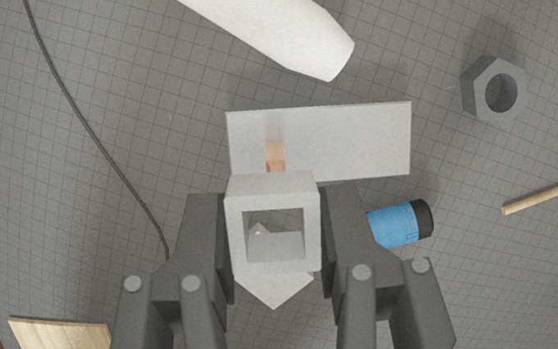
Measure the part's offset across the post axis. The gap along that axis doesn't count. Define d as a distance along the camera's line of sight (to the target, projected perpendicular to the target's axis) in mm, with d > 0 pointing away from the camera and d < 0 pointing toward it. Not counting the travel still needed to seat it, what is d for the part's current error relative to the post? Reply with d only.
1.0
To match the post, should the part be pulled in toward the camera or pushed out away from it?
Pulled in
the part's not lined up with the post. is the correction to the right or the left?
to the right
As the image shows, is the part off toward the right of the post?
No
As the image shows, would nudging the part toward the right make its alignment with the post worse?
No
